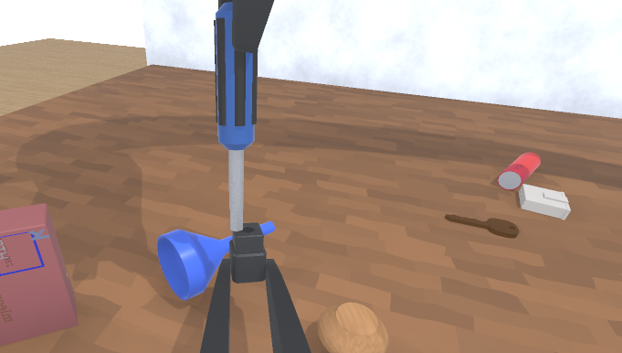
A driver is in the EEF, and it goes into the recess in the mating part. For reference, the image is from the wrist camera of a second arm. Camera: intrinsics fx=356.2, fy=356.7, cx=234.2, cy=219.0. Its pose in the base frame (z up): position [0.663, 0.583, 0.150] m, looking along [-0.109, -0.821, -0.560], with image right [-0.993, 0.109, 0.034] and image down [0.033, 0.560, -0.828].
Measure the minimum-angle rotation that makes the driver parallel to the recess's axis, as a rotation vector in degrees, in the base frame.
[-1, 0, 0]
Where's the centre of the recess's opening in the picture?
(247, 229)
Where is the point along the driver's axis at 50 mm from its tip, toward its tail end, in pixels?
(236, 115)
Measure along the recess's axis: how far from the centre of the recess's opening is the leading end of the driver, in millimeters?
0 mm
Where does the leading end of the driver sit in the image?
(236, 229)
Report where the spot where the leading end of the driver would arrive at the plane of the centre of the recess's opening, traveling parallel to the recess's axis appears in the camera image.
(236, 229)
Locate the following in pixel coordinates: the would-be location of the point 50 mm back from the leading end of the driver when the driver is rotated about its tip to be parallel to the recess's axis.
(236, 115)
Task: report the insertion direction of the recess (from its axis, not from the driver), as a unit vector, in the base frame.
[-0.02, 0.16, -0.99]
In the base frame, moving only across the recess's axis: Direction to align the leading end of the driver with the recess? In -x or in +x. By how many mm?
-x, 5 mm
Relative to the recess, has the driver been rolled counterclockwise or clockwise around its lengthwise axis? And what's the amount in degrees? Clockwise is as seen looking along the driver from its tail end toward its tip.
Hard to tell from this view: probably between 16 degrees clockwise and 17 degrees counterclockwise. I'd look again from closer, or from another side.
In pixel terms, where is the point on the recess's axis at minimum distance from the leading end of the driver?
(247, 228)
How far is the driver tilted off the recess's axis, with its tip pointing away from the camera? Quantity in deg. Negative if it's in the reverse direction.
-1
